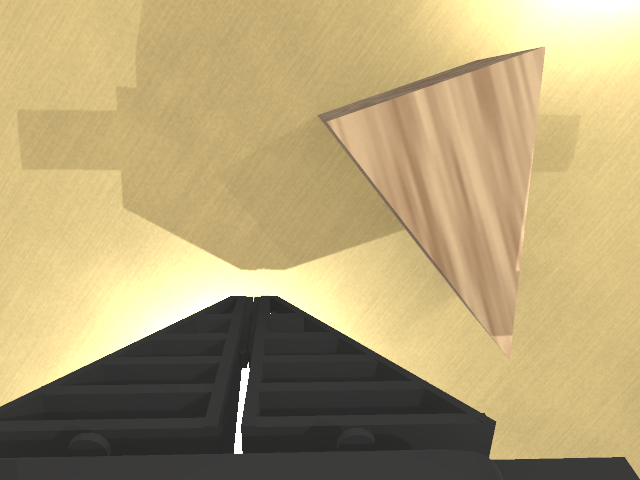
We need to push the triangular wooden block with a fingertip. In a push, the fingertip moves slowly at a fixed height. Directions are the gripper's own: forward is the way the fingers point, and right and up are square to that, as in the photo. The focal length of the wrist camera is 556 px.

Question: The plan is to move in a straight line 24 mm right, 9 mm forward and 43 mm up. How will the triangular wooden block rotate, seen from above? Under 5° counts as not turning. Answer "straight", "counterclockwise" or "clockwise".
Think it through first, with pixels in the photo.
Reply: The push goes from (254, 303) to (363, 105).
In the photo, it goes mostly up.
The center of mass is at (436, 171). Projected to the push's height, it's at (427, 166).
The push's line passes left of the center of mass.
Pushing up, left of the center of mass, turns it clockwise.
Answer: clockwise
